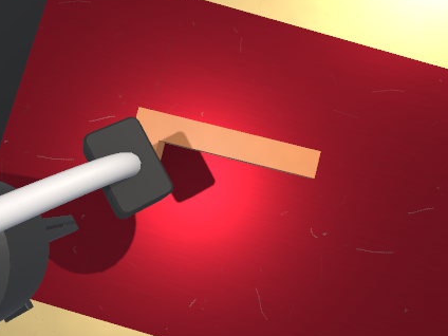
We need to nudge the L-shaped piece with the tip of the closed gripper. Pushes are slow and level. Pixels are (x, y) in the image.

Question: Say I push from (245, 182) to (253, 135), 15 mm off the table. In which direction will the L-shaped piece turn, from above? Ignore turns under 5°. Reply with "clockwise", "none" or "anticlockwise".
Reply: anticlockwise
